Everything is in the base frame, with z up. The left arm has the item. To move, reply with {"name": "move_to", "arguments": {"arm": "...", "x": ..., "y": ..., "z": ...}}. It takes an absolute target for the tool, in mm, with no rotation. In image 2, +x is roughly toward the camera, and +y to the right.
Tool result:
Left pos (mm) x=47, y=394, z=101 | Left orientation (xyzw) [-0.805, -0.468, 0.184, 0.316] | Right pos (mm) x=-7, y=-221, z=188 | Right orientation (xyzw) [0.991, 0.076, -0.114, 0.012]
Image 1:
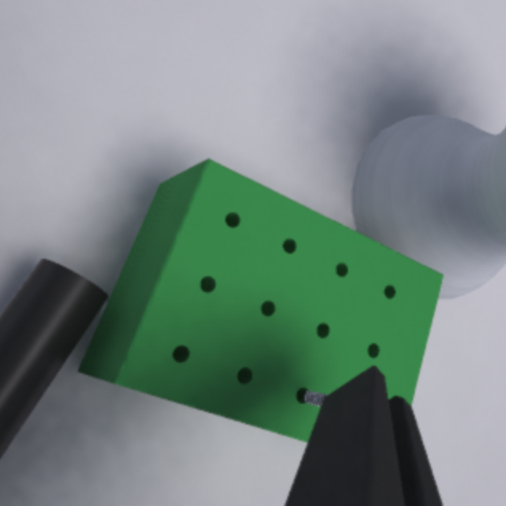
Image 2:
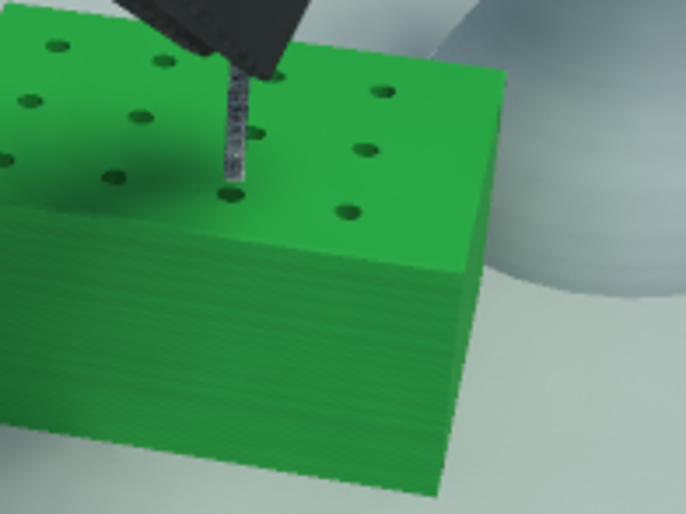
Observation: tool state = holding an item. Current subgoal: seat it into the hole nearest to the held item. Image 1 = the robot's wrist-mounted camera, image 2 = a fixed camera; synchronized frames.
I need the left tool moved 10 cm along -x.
{"name": "move_to", "arguments": {"arm": "left", "x": -53, "y": 394, "z": 101}}
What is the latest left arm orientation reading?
[-0.805, -0.468, 0.184, 0.316]
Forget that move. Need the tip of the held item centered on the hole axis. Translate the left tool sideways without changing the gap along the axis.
{"name": "move_to", "arguments": {"arm": "left", "x": 47, "y": 394, "z": 101}}
